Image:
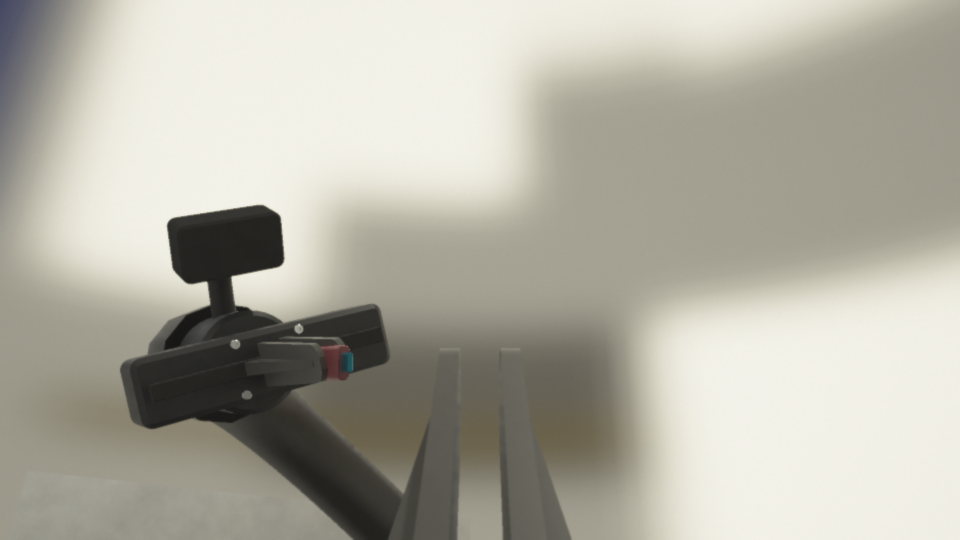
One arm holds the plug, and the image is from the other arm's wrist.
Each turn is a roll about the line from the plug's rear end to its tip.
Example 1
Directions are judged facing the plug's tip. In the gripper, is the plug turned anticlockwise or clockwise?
Clockwise
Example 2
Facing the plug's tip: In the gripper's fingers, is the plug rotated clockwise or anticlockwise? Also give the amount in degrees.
Clockwise, 15°
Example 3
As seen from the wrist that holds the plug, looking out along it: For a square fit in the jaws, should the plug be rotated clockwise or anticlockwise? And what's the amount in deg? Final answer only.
Clockwise, 15°
